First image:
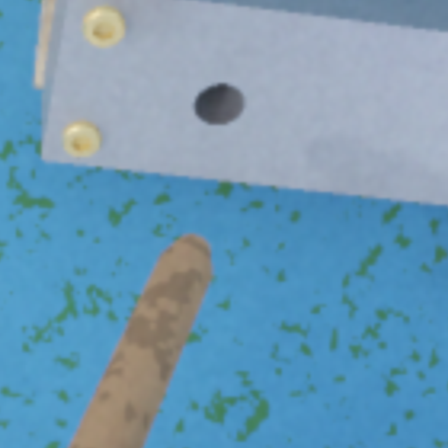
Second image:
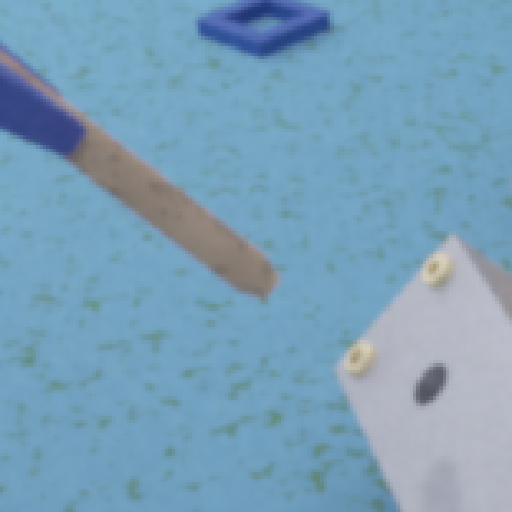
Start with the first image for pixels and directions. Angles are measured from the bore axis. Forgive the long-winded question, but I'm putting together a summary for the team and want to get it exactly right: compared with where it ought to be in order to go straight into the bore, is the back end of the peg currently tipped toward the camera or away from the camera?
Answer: Toward
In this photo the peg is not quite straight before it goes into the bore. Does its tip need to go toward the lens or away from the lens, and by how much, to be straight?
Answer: Toward the lens, 7°
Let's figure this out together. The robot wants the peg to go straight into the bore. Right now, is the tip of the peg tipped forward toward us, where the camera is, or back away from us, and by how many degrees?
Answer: Back away from us, 7 degrees.
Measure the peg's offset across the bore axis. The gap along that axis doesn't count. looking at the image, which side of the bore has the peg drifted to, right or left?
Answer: left
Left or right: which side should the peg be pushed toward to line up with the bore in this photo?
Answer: right
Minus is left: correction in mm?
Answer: 6.7 mm
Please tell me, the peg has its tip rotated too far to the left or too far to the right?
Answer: Too far to the right.
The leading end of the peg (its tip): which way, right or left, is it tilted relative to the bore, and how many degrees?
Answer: Right, 21°
